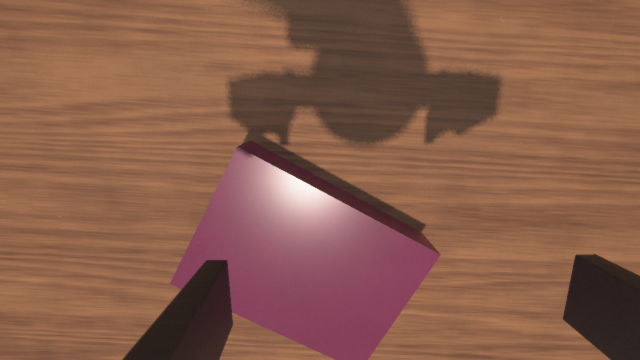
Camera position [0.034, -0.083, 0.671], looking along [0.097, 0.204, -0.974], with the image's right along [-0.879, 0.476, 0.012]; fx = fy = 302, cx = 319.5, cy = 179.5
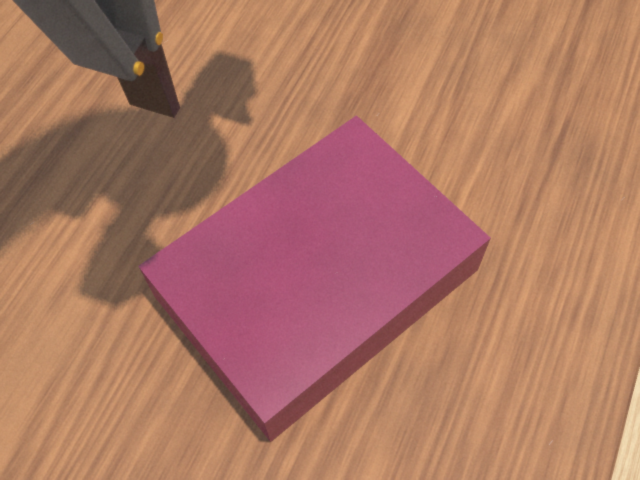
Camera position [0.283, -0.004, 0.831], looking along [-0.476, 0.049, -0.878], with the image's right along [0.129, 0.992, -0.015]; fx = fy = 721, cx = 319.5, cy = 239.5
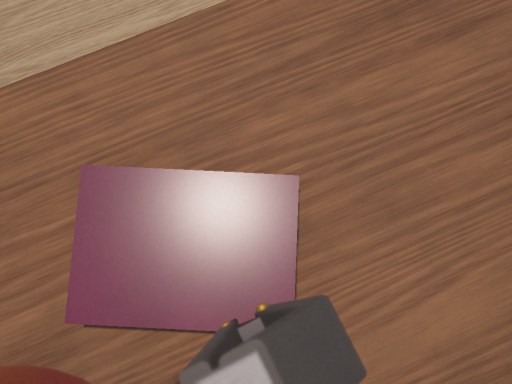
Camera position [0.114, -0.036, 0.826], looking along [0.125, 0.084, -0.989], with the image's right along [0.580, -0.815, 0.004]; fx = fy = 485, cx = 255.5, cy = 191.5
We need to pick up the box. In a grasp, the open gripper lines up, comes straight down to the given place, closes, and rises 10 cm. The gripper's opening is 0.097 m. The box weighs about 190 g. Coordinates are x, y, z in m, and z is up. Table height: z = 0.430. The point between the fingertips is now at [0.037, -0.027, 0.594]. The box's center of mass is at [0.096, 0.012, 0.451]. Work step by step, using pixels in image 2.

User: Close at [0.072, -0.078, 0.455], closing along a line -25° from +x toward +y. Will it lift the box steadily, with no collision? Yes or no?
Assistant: Open fingertips: [125, 322] and [190, 183]
Their height above the table: 0.025 m
Way in: clear.
The fingers overlap it by 0.017 m from their tips.
They only catch its edge, so the first finger pushes it aside.
Answer: No
